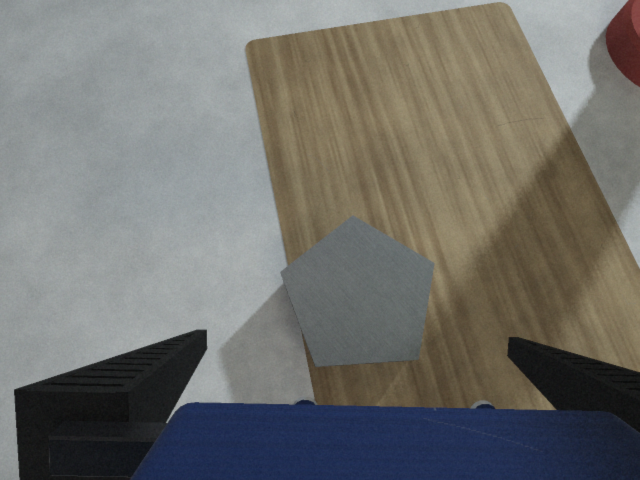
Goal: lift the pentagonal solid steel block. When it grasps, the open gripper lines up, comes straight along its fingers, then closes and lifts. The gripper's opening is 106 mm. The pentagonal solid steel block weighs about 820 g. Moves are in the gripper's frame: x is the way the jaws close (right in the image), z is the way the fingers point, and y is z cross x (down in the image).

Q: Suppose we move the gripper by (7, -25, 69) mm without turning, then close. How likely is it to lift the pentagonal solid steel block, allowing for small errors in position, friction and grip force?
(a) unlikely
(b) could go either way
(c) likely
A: a
